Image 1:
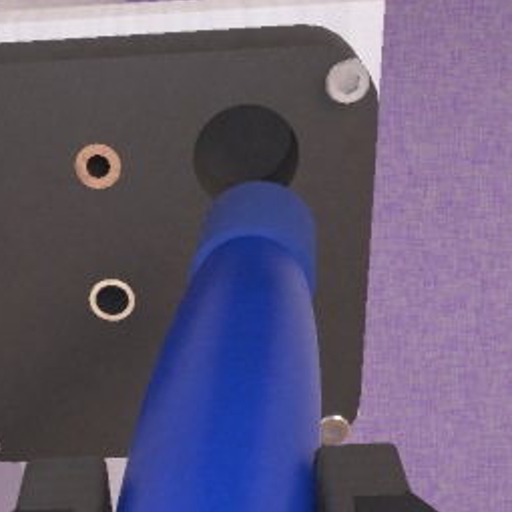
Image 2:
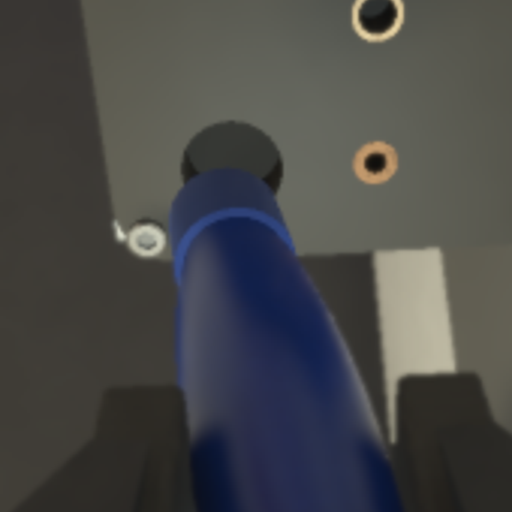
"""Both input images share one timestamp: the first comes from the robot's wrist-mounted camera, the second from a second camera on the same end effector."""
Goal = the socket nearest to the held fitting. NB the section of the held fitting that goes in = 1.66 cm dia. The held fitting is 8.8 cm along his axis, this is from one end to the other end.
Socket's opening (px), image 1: [245, 158]
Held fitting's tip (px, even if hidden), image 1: [259, 233]
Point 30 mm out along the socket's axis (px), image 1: [258, 226]
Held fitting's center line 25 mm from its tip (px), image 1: [246, 319]
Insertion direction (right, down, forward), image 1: [0.01, -0.56, 0.83]
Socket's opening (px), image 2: [232, 170]
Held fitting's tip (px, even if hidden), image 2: [223, 219]
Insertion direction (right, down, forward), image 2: [0.01, -0.56, 0.83]
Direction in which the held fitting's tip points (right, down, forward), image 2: [-0.13, -0.52, 0.85]
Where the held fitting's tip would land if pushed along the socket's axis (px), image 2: [228, 154]
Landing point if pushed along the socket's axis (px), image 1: [248, 175]
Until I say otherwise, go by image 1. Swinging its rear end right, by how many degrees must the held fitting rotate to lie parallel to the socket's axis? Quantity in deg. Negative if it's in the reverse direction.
8.0
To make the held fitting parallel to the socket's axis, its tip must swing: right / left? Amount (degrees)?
8.0 degrees left
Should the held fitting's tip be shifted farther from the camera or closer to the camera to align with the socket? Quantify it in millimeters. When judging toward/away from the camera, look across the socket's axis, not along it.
3.0 mm closer
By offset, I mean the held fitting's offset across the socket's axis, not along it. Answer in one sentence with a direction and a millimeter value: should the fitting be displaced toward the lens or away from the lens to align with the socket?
It should be displaced 3.0 mm toward the lens.
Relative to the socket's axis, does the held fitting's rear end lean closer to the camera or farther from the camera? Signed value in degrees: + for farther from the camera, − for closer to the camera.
1.0
